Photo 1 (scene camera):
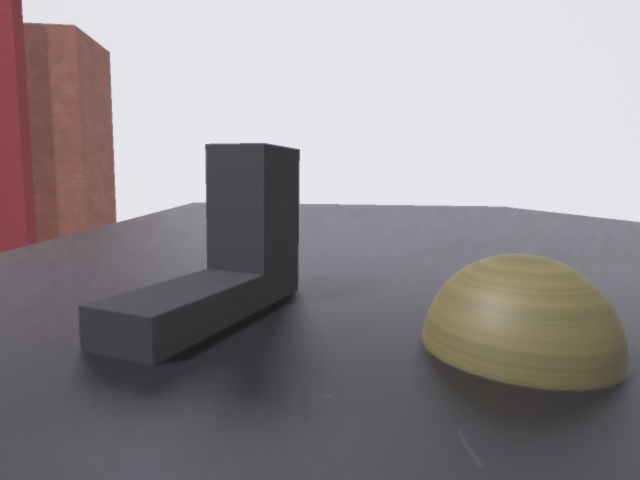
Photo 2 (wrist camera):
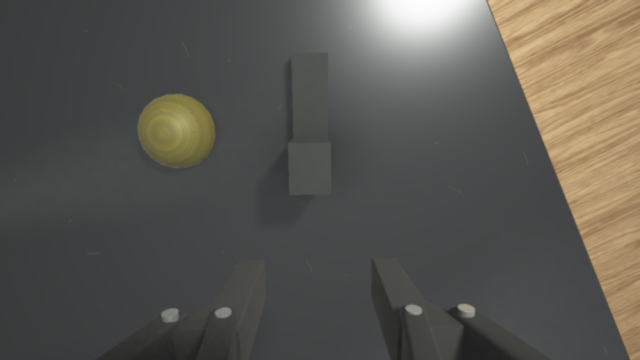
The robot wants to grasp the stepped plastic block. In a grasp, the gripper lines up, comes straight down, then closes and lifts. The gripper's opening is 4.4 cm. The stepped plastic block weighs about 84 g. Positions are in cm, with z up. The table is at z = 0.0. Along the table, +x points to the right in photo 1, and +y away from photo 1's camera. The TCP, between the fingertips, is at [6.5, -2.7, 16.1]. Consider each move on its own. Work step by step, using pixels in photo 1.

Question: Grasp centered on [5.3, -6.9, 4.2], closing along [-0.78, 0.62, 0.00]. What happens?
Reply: Open fingertips: [207, 203] and [277, 208]
Their height above the table: 4.2 cm
Way in: clear.
The fingers overlap it by 2.6 cm from their tips.
Width at the pads: 3.1 cm
Once gripped, the pads press on it about 5° from head-on.
Weight: about 84 g
Center of mass: [238, 242], 0.2 cm horizontally from the middle of where it's gripped
The pads can hold that.
Answer: It's held firmly, and lifts cleanly.

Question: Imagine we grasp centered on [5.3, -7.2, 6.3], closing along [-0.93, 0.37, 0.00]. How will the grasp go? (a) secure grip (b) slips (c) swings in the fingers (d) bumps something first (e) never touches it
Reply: Open fingertips: [194, 155] and [285, 154]
Their height above the table: 6.3 cm
Way in: clear.
The fingers overlap it by 0.5 cm from their tips.
Width at the pads: 2.7 cm
Once gripped, the pads press on it head-on.
Weight: about 84 g
Center of mass: [238, 242], 0.1 cm horizontally from the middle of where it's gripped
The pads can hold that.
Answer: a

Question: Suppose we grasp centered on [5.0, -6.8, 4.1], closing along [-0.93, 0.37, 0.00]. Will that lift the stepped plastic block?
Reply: Open fingertips: [189, 206] and [277, 210]
Their height above the table: 4.1 cm
Way in: clear.
The fingers overlap it by 2.7 cm from their tips.
Width at the pads: 2.8 cm
Once gripped, the pads press on it head-on.
Weight: about 84 g
Center of mass: [238, 242], 0.0 cm horizontally from the middle of where it's gripped
The pads can hold that.
Answer: Yes.

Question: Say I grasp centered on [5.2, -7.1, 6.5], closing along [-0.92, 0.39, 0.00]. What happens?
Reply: Open fingertips: [193, 152] and [282, 151]
Their height above the table: 6.5 cm
Way in: clear.
The fingers overlap it by 0.3 cm from their tips.
Width at the pads: 2.8 cm
Once gripped, the pads press on it head-on.
Weight: about 84 g
Center of mass: [238, 242], 0.1 cm horizontally from the middle of where it's gripped
The pads can hold that.
Answer: It's held firmly, and lifts cleanly.

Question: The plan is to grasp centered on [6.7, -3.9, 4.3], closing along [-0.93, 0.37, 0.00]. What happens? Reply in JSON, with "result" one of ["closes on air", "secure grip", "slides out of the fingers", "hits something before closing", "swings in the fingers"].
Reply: Open fingertips: [239, 200] and [318, 203]
Their height above the table: 4.3 cm
Way in: clear.
The fingers overlap it by 2.5 cm from their tips.
Width at the pads: 2.7 cm
Once gripped, the pads press on it head-on.
Weight: about 84 g
Center of mass: [238, 242], 3.0 cm horizontally from the middle of where it's gripped
The pads can hold that.
Answer: {"result": "secure grip"}
